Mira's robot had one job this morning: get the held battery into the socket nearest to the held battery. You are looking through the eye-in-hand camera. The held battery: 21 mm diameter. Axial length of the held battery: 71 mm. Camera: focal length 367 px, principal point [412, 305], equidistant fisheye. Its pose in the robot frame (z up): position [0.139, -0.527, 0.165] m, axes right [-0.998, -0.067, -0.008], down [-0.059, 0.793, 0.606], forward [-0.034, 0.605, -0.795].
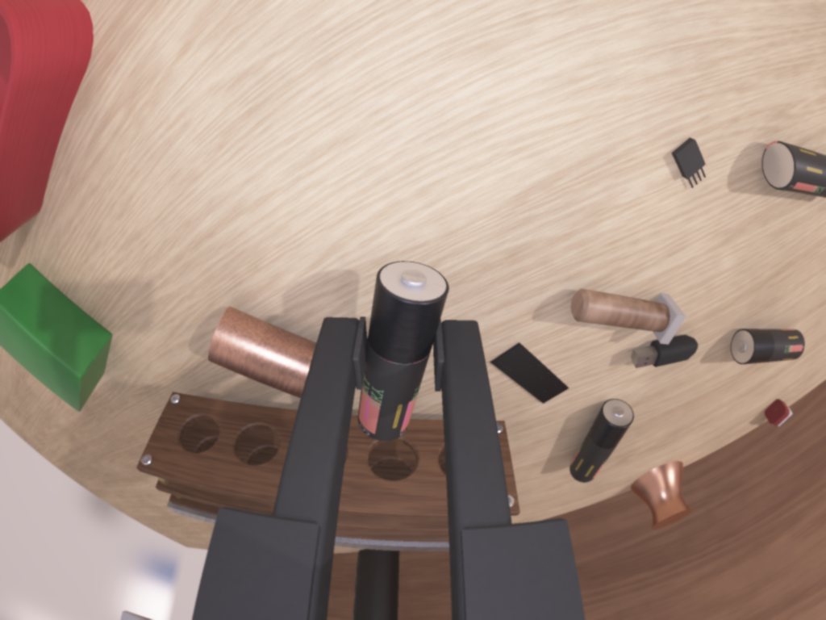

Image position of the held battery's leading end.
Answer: [383, 420]

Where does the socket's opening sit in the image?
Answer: [392, 457]

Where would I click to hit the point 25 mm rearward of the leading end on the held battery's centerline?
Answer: [391, 382]

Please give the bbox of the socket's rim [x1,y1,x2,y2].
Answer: [367, 436, 417, 479]

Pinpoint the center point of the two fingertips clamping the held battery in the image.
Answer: [400, 332]

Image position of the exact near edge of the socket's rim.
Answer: [392, 479]

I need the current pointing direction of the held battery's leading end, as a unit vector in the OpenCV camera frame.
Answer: [-0.18, 0.78, 0.60]

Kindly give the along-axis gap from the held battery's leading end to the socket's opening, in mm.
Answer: 24.9

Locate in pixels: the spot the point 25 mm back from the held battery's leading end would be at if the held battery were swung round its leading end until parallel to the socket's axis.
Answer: [383, 380]

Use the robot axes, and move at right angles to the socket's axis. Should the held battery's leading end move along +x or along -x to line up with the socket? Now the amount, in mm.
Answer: 4.6 mm -x

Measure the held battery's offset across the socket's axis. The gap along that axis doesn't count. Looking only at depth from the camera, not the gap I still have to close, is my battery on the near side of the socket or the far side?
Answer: It's on the far side.

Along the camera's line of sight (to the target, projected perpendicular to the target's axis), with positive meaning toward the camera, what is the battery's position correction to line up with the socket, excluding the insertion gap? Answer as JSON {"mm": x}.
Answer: {"mm": 3.9}

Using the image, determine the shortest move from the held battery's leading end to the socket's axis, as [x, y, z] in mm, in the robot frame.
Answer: [-4.6, 0.0, 3.8]

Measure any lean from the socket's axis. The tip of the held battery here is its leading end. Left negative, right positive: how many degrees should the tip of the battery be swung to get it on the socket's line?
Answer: 6°

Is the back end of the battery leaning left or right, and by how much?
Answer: Right, 6°

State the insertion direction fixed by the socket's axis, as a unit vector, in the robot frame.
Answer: [0.00, 1.00, 0.00]
